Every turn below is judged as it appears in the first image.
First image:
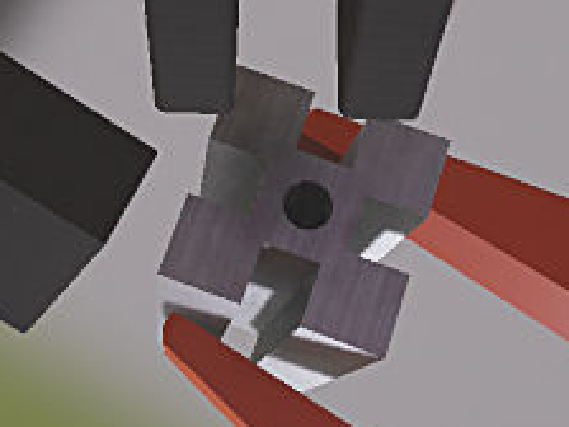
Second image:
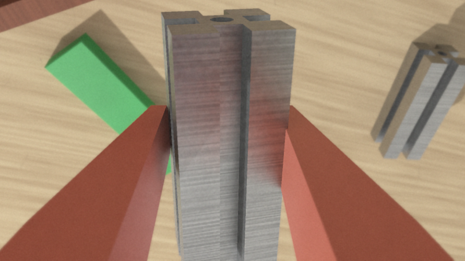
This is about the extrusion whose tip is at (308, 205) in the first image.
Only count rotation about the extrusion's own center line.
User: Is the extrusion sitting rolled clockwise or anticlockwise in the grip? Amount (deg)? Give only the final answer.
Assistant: 13° anticlockwise
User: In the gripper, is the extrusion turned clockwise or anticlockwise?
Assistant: Anticlockwise
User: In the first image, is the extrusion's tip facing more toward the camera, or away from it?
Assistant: Toward
